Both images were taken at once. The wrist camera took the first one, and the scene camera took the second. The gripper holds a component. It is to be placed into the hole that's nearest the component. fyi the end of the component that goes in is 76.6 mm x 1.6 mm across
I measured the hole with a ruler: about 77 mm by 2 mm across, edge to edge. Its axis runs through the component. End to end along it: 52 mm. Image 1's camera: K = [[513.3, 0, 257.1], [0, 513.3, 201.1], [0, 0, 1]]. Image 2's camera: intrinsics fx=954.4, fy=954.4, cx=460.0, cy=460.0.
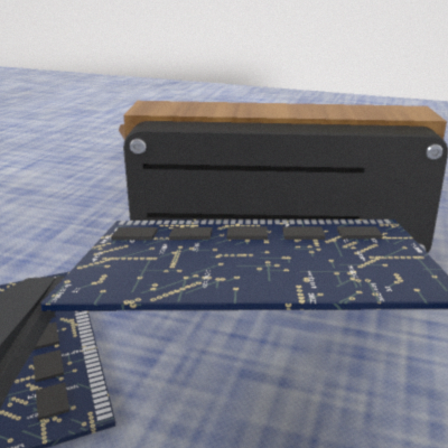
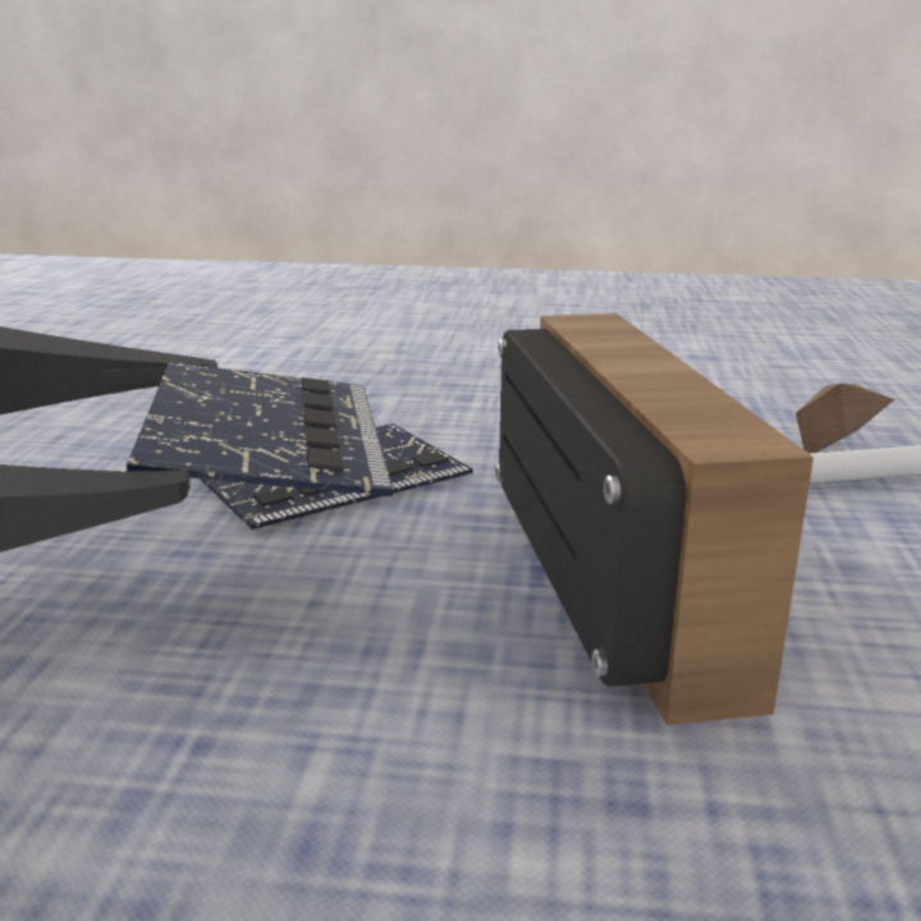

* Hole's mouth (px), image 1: (254, 168)
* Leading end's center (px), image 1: (256, 222)
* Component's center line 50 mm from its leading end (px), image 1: (257, 300)
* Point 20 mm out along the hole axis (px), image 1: (253, 190)
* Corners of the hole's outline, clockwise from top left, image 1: (146, 163), (361, 167), (360, 173), (146, 169)
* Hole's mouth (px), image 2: (537, 419)
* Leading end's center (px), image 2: (376, 432)
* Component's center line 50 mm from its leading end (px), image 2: (161, 409)
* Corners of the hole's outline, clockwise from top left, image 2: (506, 372), (578, 472), (578, 481), (505, 379)
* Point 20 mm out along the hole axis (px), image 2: (457, 423)
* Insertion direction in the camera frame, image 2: [0.99, -0.06, 0.15]
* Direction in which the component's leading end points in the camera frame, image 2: [0.97, 0.10, 0.22]
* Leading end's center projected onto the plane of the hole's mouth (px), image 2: (537, 424)
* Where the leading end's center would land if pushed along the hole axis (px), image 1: (256, 171)
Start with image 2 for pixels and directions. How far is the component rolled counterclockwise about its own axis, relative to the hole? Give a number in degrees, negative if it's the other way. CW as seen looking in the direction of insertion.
+1
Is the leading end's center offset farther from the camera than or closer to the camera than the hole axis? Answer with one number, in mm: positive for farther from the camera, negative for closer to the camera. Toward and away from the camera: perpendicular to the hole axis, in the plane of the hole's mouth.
-0.5
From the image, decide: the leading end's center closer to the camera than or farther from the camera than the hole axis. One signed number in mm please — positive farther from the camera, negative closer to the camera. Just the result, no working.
-0.5
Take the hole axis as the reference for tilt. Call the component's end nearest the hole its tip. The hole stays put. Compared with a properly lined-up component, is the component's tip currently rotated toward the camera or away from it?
The tip is rotated 4° away from the camera.
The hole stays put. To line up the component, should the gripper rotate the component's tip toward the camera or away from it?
Rotate the tip 4° toward the camera.
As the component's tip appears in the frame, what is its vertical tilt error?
Tip tilted down
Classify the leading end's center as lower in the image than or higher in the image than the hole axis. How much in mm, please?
Lower, 1.2 mm
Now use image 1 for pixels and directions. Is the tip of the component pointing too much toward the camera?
No
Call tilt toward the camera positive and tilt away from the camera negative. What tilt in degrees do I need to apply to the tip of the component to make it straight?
+10°
